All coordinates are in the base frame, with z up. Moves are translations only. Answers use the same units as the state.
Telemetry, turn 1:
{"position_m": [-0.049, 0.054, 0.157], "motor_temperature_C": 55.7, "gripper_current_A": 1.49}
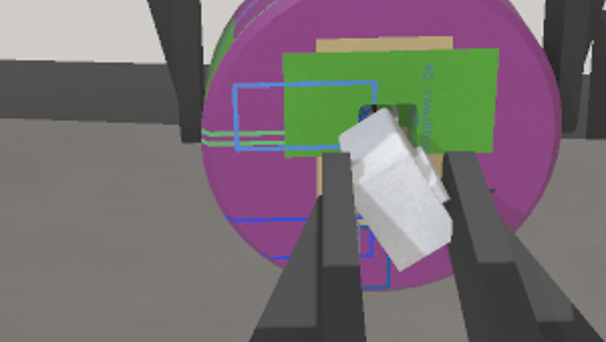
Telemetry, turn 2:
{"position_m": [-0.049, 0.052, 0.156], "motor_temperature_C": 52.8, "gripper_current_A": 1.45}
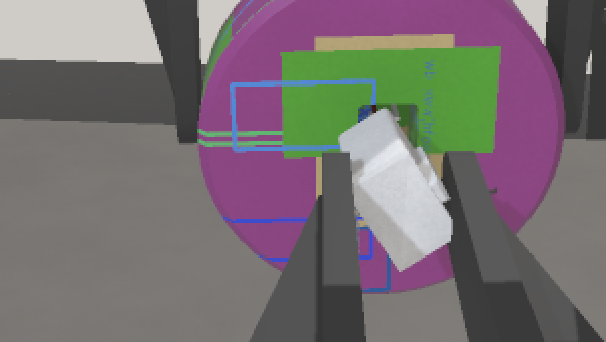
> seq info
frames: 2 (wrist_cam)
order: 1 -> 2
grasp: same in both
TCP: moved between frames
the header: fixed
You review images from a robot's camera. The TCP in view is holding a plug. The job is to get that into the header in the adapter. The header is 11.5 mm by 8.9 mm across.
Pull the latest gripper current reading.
1.45 A
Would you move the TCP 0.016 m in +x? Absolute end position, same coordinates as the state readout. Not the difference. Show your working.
Now at [-0.049, 0.052, 0.156]
Move by [0.016, 0.000, 0.000]
x: -0.049 + 0.016 = -0.033
y: 0.052 + 0.000 = 0.052
z: 0.156 + 0.000 = 0.156
Final answer: [-0.033, 0.052, 0.156]
